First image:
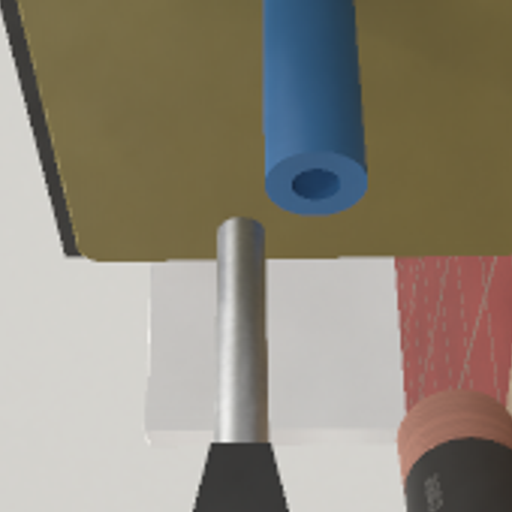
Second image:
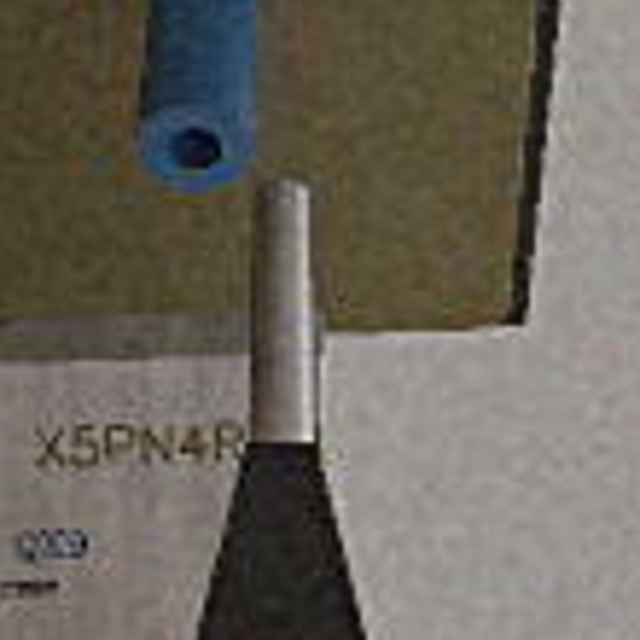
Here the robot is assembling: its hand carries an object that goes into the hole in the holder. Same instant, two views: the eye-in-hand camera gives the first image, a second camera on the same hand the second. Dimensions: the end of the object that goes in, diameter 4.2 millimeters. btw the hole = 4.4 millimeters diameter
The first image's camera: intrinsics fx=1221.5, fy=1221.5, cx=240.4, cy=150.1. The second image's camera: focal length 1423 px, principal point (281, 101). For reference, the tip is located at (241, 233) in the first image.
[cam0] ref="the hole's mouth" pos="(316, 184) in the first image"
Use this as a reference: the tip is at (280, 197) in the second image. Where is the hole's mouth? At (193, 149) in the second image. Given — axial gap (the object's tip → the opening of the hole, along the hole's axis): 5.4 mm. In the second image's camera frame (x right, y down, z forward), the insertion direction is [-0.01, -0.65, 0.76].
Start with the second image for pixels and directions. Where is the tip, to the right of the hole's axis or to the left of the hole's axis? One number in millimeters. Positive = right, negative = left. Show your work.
Tip at (280, 197), hole at (193, 149)
Gap along the axis ≈ 5.4 mm
Pushed straight in, it lands at (280, 148)
Its miss has a component of 86.1 px right
Scale that way ≈ 12.86 px/mm
Offset = 86.1 / 12.86 = 6.7 mm
Answer: 6.7
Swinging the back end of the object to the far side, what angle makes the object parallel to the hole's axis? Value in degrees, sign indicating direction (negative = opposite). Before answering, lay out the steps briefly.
Tip at (280, 197)
20 mm back along its center line: (280, 430)
If it were straight, that would be at (282, 416)
The difference has a component of 14.9 px to the far side
At about 9.45 px/mm, that's 14.9 / 9.45 = 1.6 mm
Its back end leans asin(1.6 / 20) = 5° that way, so its tip points to the near side
Answer: -5
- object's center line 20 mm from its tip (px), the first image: (241, 433)
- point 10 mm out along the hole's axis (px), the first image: (320, 276)
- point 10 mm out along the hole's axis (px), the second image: (188, 242)
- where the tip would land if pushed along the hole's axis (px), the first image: (241, 184)
